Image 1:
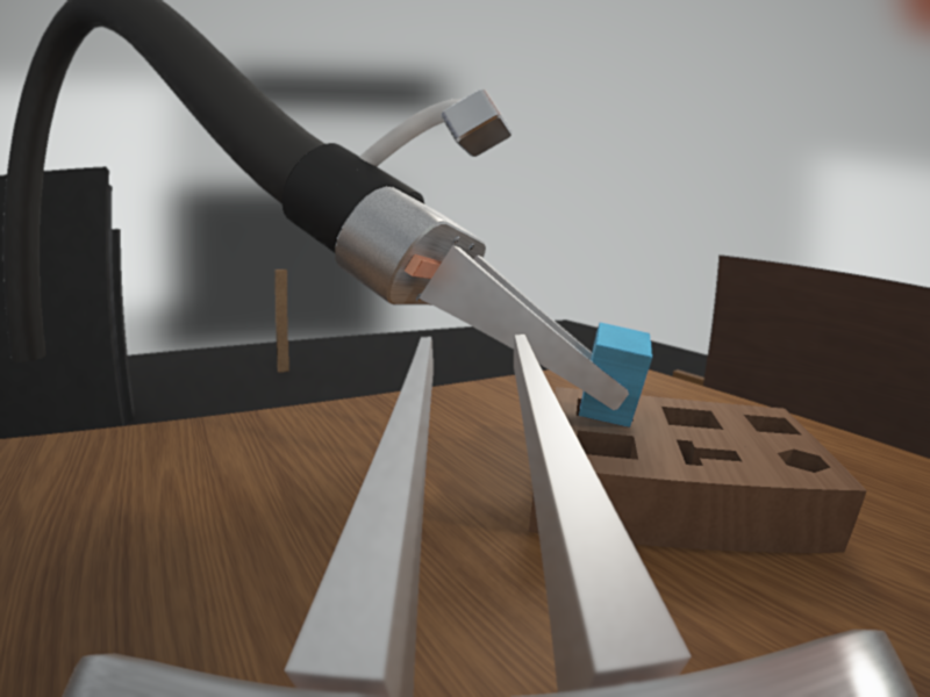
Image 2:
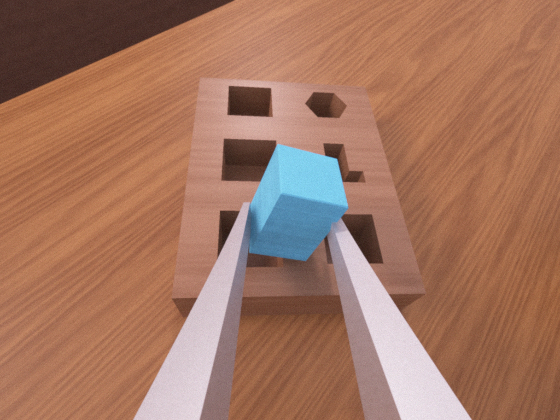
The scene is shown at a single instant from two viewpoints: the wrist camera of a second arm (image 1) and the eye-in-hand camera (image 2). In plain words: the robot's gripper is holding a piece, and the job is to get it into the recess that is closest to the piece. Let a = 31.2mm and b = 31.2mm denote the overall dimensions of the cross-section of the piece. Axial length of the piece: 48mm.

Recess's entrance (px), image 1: (604, 409)
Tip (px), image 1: (605, 407)
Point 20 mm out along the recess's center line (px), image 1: (608, 378)
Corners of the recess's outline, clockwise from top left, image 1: (577, 398), (629, 403), (633, 421), (575, 415)
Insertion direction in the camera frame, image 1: [-0.04, 0.97, 0.22]
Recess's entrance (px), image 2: (250, 237)
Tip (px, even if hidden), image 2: (276, 233)
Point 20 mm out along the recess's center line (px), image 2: (251, 219)
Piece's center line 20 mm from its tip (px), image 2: (289, 211)
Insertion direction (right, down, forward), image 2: [-0.10, 0.53, 0.84]
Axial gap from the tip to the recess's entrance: 6 mm
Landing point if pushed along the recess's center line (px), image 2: (275, 237)
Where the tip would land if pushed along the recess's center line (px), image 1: (604, 416)

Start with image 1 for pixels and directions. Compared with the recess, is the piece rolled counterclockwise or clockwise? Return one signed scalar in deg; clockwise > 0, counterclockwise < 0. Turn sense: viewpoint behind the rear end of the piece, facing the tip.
2

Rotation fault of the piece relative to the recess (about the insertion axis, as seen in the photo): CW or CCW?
CW

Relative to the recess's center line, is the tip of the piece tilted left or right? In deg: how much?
7° left

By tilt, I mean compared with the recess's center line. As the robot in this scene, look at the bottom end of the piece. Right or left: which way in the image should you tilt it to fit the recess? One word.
right

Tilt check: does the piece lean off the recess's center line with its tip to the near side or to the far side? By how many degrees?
14° to the far side

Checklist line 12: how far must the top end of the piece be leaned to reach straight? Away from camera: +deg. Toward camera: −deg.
14°

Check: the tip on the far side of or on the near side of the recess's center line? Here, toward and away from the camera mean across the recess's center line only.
Near side

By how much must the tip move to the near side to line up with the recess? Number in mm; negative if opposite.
-14

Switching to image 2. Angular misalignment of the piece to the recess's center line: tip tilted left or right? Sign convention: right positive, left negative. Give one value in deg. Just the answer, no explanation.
-14
